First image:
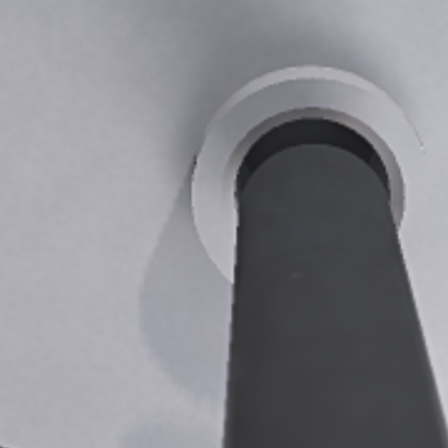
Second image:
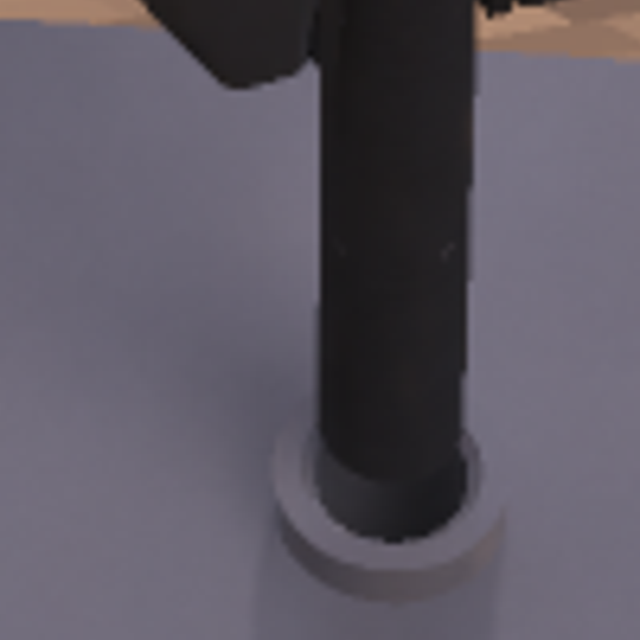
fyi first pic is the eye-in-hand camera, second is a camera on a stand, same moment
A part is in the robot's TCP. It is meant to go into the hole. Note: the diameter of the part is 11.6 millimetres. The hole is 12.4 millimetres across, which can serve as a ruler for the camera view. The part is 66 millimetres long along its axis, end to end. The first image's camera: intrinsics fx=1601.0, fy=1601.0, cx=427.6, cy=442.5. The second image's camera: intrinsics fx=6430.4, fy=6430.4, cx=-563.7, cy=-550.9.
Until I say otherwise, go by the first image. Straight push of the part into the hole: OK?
Yes. It's lined up and straight, so guide it straight in.
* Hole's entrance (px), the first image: (313, 199)
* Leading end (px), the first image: (314, 219)
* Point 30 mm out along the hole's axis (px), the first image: (325, 327)
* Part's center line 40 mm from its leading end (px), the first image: (334, 430)
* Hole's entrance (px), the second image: (391, 469)
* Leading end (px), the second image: (390, 421)
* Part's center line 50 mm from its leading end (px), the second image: (397, 50)
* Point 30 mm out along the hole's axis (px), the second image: (395, 257)
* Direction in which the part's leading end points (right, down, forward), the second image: [0.10, 0.66, 0.74]
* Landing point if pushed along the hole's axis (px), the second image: (389, 467)
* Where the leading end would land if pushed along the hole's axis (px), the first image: (312, 196)
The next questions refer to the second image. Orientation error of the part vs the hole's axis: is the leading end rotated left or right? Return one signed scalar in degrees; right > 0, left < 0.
0
